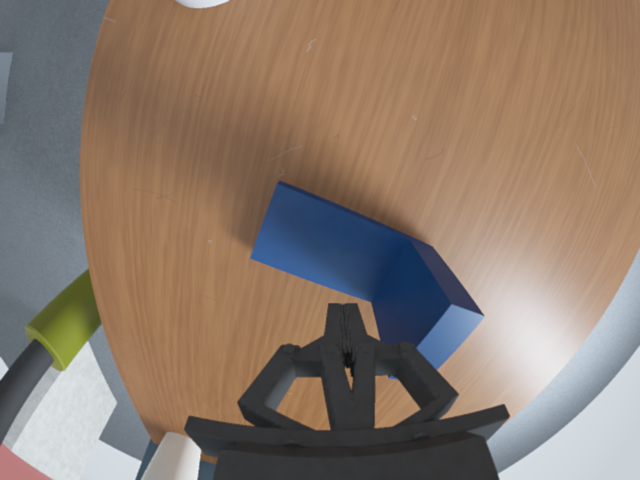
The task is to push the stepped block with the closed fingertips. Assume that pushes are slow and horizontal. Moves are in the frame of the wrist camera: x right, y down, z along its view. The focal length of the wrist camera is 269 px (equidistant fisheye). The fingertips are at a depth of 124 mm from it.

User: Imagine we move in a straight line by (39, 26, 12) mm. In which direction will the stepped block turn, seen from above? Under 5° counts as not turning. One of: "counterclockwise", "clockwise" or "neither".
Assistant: counterclockwise

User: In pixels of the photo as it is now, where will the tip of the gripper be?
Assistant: (409, 348)

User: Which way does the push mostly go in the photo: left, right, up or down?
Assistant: right

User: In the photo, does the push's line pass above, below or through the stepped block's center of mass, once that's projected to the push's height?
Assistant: Below it

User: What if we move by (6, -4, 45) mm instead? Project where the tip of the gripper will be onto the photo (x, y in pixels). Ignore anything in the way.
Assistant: (345, 286)

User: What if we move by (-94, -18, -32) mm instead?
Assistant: (123, 278)

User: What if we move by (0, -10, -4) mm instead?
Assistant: (343, 292)

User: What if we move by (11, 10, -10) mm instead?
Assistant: (366, 337)

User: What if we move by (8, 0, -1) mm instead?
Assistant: (358, 311)

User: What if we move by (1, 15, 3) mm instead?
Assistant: (343, 338)

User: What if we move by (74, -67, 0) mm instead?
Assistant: (478, 177)

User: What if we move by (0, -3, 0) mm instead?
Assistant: (342, 306)
